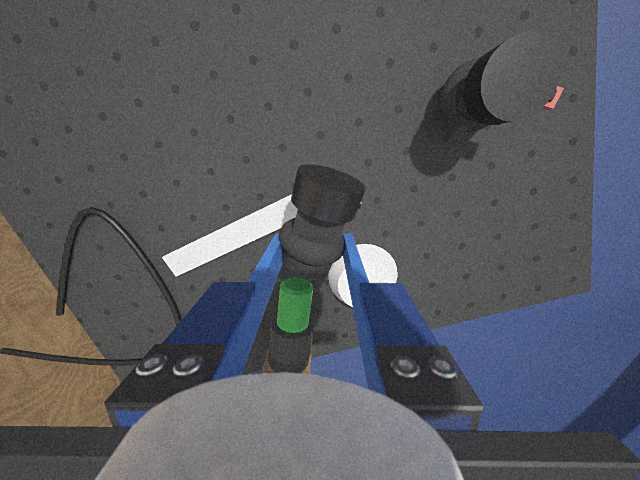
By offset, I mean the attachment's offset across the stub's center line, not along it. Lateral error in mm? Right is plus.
3.9 mm
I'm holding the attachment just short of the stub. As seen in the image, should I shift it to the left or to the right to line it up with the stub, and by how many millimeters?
To the left, 3.9 mm
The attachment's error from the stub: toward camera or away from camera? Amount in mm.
Toward camera, 2.8 mm.
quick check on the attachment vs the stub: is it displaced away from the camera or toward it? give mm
toward the camera, 2.8 mm
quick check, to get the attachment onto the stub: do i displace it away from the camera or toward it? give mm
away from the camera, 2.8 mm
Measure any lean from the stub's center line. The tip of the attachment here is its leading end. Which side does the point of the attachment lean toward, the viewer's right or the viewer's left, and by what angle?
The viewer's left, 8.5°
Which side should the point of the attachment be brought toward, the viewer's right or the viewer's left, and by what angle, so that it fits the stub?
The viewer's right, 8.5°
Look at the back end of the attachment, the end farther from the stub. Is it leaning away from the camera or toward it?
Toward it
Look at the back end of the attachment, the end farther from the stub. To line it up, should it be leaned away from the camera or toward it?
Away
